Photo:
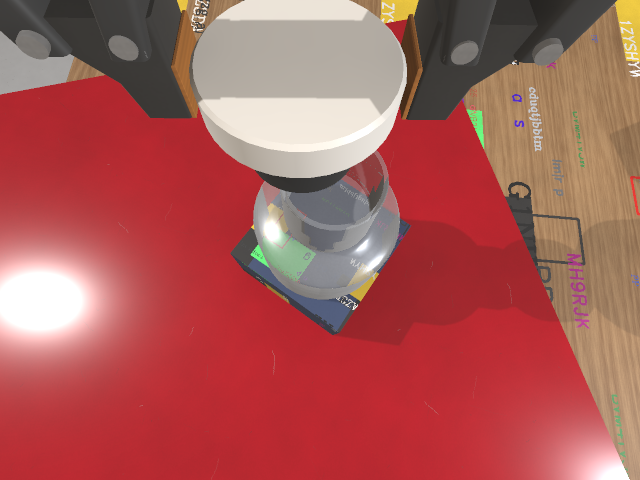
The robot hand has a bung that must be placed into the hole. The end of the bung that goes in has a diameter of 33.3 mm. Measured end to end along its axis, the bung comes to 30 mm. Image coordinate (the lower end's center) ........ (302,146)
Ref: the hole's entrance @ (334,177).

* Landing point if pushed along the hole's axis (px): (302,174)
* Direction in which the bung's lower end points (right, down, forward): [-0.03, 0.39, 0.92]
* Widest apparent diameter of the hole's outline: 100 px
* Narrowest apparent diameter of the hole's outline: 91 px
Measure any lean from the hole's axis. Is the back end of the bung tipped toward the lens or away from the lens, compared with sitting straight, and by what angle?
Away from the lens, 7°
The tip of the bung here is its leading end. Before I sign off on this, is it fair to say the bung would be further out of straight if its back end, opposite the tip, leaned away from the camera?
Yes
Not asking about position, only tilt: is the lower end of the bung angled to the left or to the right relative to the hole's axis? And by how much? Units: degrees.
2 degrees right
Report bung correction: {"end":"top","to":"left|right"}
{"end":"top","to":"right"}
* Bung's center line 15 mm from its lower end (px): (300,109)
